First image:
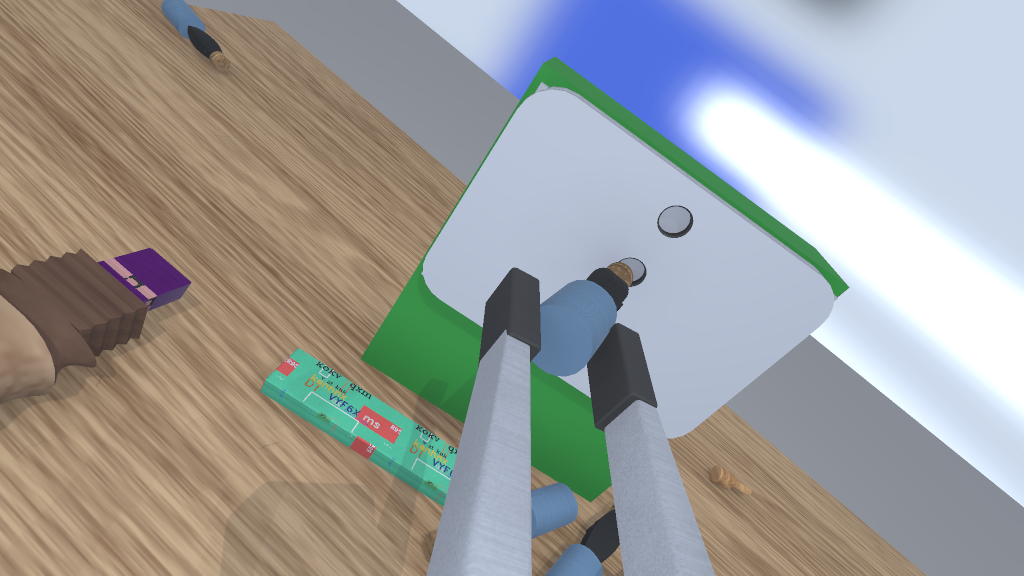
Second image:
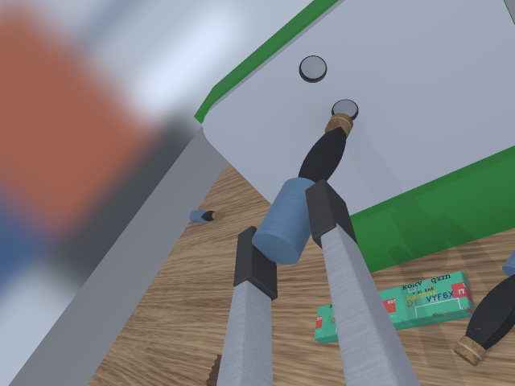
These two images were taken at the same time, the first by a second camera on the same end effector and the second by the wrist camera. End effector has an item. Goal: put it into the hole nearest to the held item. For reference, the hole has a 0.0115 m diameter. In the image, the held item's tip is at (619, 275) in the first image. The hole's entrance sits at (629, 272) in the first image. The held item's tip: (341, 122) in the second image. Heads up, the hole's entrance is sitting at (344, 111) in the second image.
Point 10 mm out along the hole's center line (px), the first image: (630, 283)
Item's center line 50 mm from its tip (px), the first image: (585, 310)
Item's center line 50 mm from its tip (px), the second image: (304, 194)
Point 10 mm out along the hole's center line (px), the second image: (344, 121)
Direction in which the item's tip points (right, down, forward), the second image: [0.45, -0.71, 0.55]
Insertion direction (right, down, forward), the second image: [0.21, -0.65, 0.73]
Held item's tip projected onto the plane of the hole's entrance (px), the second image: (342, 118)
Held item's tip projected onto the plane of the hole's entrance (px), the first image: (619, 272)

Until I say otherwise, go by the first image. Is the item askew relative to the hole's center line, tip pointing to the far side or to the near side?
Far side

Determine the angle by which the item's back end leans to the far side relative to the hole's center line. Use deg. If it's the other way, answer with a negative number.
-14

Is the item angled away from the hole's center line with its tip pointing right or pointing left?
Right
